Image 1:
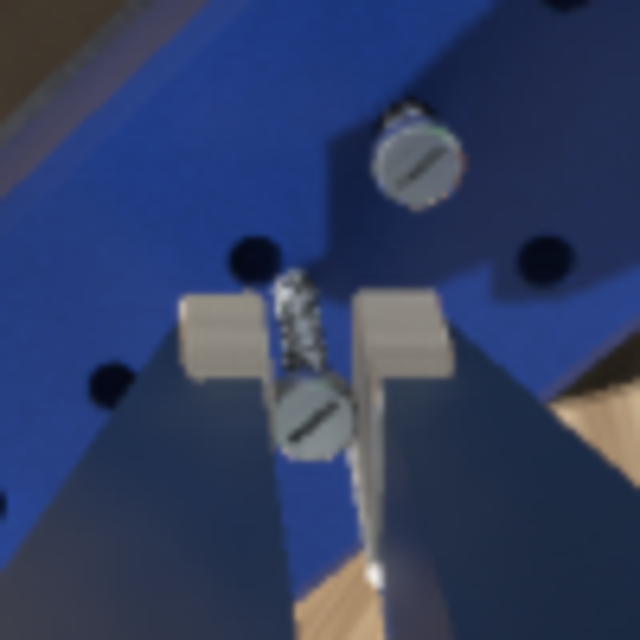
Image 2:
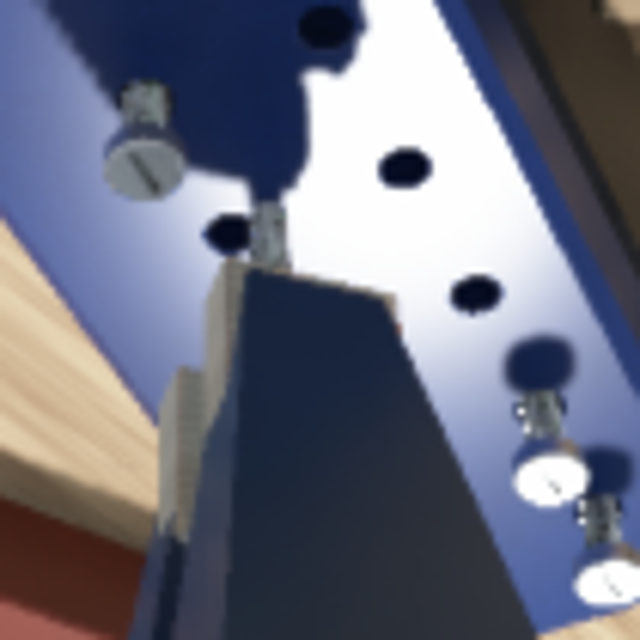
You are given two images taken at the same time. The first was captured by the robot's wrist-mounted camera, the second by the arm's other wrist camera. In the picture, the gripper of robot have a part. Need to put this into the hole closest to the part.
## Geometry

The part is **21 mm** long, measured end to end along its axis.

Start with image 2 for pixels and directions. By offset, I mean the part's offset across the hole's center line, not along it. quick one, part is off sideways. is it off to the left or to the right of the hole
to the right
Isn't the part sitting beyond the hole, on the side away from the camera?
No
